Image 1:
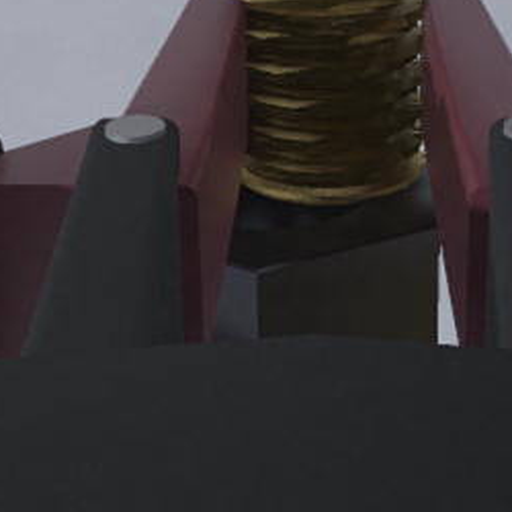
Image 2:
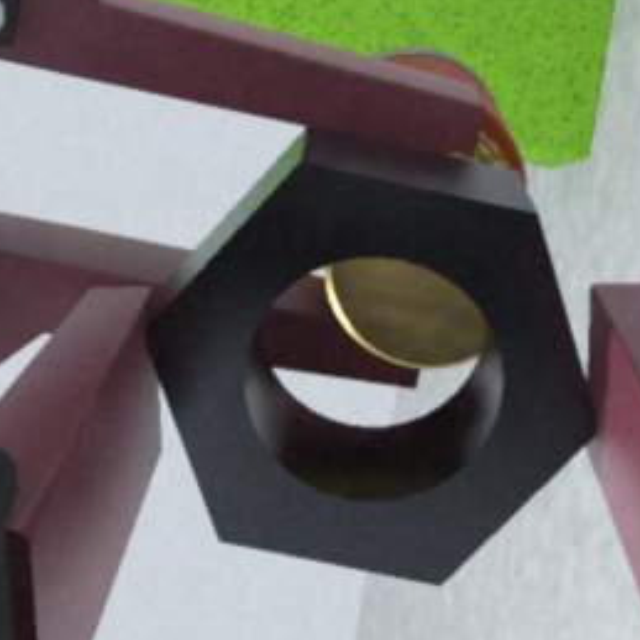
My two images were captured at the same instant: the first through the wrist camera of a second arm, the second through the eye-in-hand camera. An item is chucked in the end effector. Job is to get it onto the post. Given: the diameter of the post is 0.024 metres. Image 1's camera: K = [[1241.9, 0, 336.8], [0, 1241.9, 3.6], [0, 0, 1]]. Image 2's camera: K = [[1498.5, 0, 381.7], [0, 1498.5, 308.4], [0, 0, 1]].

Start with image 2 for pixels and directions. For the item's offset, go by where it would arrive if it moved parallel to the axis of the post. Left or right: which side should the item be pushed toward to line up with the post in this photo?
right
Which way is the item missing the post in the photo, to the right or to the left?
It's missing it to the left.
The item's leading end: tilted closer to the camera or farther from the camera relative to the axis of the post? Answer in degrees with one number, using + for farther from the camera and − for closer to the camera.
0
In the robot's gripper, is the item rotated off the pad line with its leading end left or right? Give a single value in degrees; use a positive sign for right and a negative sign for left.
0
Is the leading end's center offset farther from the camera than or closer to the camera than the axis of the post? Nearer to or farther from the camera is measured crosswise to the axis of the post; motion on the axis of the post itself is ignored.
farther
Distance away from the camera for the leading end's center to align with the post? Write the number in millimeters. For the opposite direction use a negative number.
-5
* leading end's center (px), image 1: (268, 185)
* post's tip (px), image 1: (328, 168)
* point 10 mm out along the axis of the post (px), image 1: (328, 244)
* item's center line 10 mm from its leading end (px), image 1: (269, 263)
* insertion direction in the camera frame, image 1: [0.00, -0.97, -0.24]
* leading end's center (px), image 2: (373, 320)
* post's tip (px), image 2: (432, 268)
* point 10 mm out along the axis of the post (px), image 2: (436, 294)
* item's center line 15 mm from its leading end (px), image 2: (373, 364)
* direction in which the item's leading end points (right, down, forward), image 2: [-0.01, -0.28, 0.96]
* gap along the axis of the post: 0 mm
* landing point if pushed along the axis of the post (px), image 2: (373, 319)
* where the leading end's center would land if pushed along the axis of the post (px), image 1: (268, 184)
